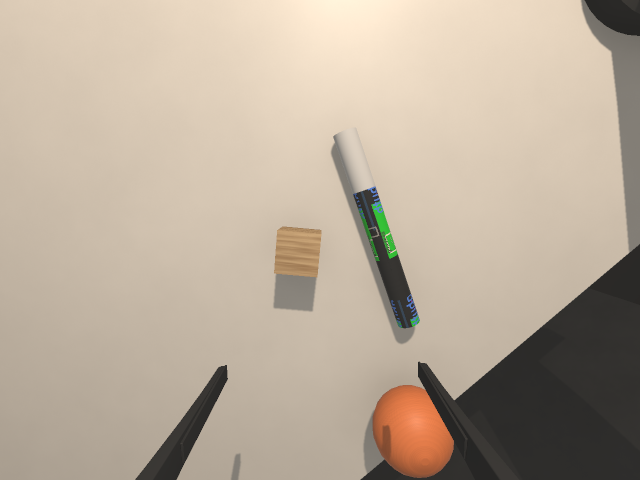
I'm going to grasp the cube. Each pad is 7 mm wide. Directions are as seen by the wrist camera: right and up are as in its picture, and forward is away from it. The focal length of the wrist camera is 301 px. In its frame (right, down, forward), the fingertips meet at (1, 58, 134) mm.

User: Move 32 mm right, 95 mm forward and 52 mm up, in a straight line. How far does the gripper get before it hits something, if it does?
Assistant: About 75 mm

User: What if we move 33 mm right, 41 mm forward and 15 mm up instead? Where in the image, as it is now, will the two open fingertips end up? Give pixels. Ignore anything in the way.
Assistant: (305, 314) and (451, 312)

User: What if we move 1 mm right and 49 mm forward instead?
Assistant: (254, 336) and (393, 334)

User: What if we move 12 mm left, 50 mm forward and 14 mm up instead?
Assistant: (232, 313) and (370, 310)

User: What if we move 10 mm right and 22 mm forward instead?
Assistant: (259, 353) and (423, 351)
